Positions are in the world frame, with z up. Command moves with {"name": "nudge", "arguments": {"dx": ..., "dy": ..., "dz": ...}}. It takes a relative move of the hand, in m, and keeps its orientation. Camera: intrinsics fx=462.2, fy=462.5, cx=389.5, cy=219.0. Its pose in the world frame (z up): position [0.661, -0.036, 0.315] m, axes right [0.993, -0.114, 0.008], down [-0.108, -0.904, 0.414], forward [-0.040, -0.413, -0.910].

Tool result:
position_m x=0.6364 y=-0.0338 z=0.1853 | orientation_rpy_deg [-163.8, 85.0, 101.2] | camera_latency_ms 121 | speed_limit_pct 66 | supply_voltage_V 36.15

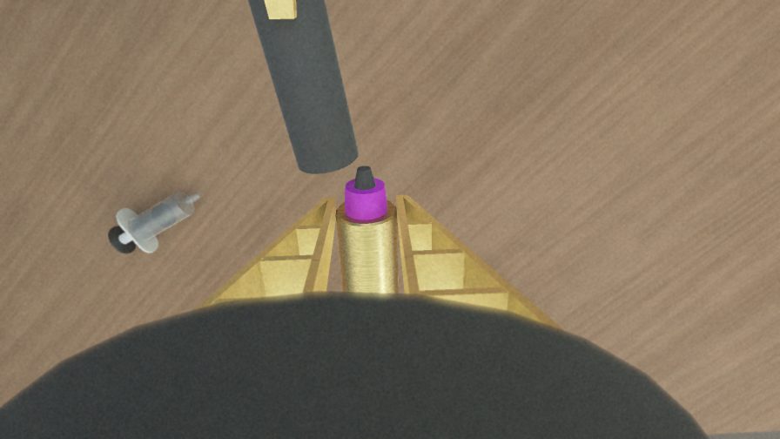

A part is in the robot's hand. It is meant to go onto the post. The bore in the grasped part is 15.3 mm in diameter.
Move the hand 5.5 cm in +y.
{"name": "nudge", "arguments": {"dx": 0.0000, "dy": 0.0550, "dz": 0.0000}}
